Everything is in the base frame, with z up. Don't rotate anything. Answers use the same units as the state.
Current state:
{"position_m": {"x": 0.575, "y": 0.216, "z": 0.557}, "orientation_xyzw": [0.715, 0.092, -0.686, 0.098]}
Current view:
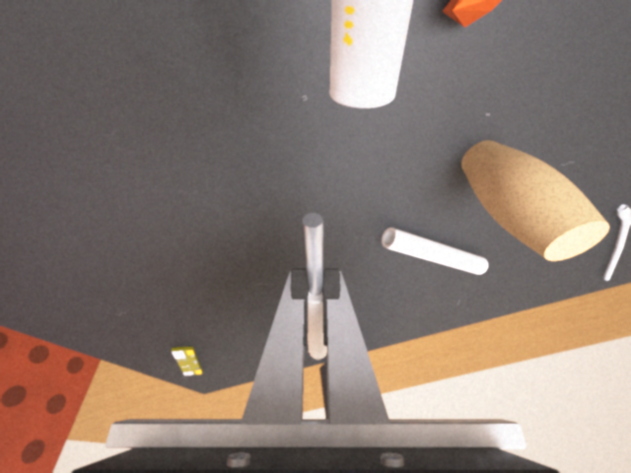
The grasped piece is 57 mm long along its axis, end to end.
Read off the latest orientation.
[0.715, 0.092, -0.686, 0.098]
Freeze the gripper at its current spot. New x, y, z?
{"x": 0.575, "y": 0.216, "z": 0.557}
